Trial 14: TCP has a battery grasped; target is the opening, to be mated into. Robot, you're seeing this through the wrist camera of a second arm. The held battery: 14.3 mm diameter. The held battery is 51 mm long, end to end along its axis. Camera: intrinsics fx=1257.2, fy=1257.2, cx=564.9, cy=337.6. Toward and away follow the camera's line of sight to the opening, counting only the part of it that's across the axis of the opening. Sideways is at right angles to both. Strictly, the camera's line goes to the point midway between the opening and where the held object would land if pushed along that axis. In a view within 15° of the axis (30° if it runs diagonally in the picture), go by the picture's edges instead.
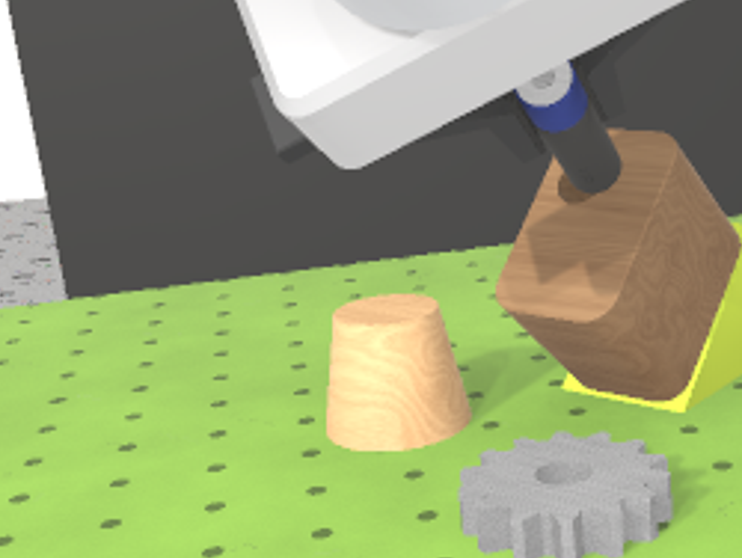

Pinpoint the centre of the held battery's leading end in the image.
[594, 168]
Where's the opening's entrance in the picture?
[581, 180]
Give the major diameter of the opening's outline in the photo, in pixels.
55 px
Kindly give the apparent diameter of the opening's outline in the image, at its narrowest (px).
38 px
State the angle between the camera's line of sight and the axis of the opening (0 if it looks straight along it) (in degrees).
45.9°
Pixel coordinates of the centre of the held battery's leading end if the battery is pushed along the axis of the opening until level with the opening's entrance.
[607, 184]
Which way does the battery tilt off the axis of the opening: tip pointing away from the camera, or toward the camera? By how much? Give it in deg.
away, 19.2°
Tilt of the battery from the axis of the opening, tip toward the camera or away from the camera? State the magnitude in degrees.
away, 19.2°
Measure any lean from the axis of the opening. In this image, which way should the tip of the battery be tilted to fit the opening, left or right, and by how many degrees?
Right, 3.6 degrees
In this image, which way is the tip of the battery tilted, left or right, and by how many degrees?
Left, 3.6 degrees
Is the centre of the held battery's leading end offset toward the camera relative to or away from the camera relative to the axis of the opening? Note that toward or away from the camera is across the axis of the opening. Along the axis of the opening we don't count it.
toward
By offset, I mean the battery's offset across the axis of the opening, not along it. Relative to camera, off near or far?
Near
